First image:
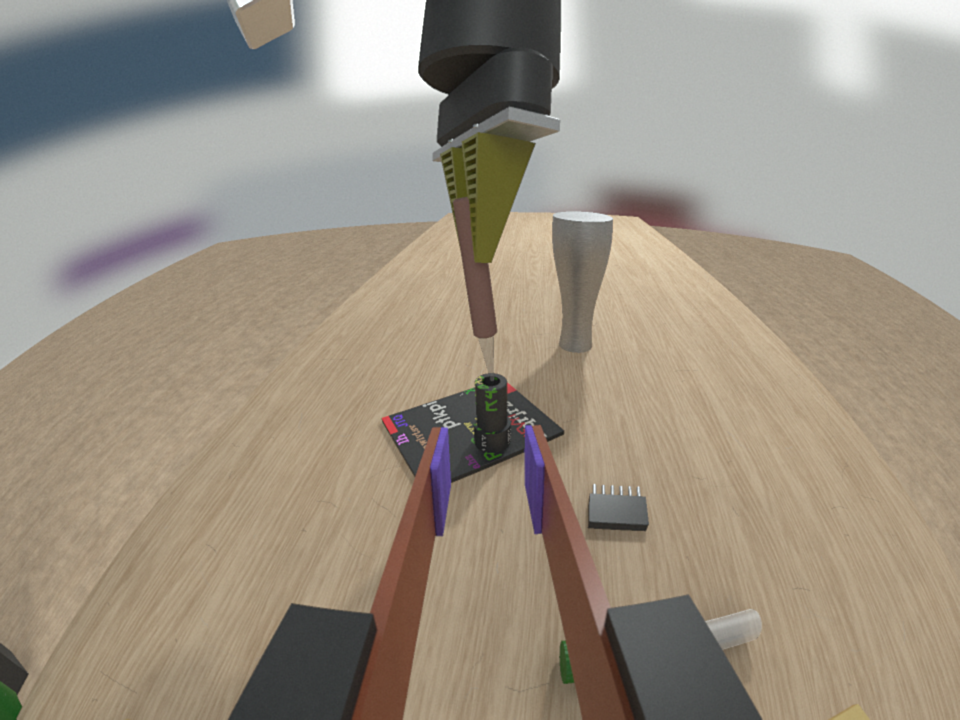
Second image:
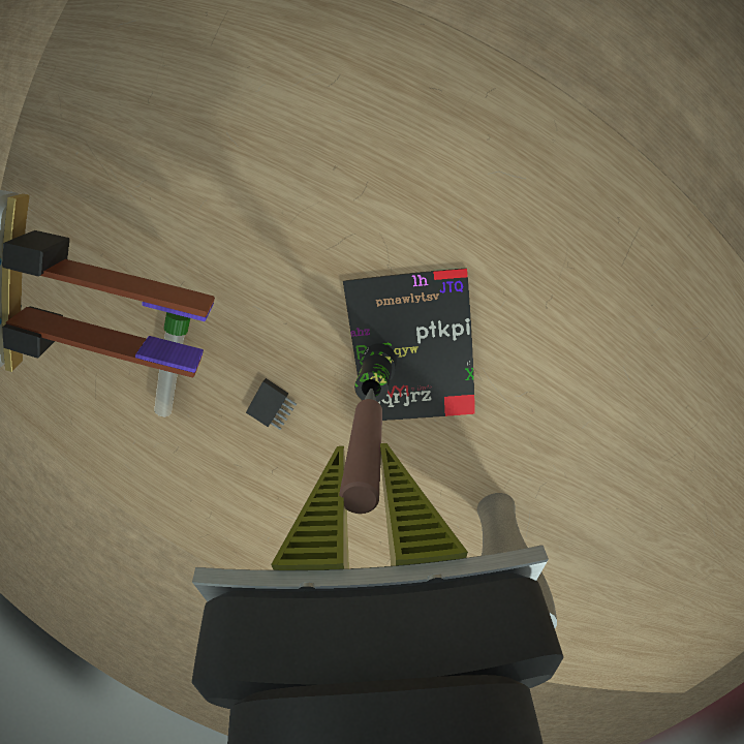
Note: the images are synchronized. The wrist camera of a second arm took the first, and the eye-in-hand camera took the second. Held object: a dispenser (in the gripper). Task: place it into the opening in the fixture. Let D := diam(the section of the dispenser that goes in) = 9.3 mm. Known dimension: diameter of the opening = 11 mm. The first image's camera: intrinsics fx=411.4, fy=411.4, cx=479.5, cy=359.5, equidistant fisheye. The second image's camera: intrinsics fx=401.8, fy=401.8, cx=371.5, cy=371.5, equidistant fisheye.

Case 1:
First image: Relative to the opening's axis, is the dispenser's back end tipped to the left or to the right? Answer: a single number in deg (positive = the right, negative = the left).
-6

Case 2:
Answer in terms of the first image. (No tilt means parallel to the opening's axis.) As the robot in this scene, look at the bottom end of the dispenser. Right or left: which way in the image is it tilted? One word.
right

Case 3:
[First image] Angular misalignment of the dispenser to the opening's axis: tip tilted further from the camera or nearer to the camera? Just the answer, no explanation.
nearer
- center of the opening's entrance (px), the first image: [490, 381]
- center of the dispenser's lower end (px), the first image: [492, 380]
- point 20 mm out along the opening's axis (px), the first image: [490, 349]
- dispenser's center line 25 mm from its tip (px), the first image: [486, 340]
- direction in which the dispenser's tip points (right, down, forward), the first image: [0.14, 0.89, 0.44]
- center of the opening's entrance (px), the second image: [371, 388]
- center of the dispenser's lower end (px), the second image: [371, 389]
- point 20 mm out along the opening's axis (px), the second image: [366, 404]
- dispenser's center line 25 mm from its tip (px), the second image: [369, 407]
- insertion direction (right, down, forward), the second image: [0.12, -0.38, 0.92]
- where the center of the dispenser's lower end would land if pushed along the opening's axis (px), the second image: [371, 389]
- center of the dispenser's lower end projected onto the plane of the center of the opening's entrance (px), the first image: [492, 380]
